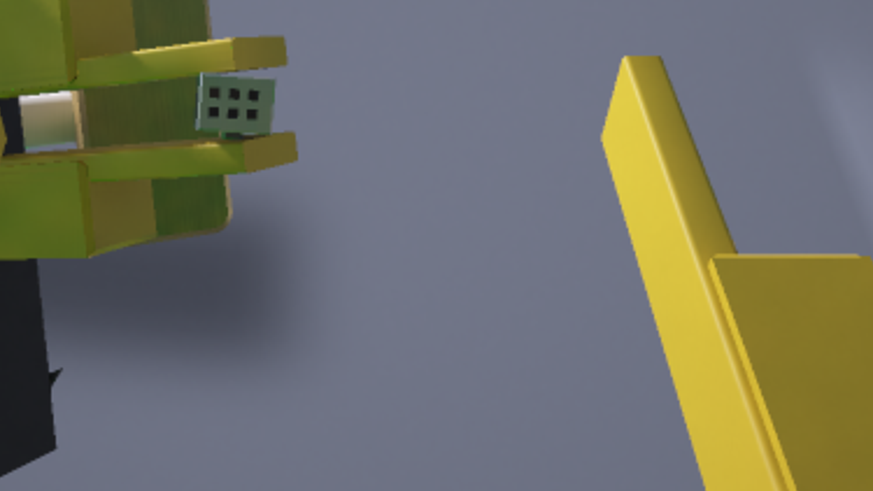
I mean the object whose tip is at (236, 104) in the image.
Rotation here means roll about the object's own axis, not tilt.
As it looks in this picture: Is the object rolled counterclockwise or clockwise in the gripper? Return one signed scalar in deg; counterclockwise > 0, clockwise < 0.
-10

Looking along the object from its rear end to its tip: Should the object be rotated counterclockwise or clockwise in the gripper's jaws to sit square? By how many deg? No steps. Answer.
10° clockwise
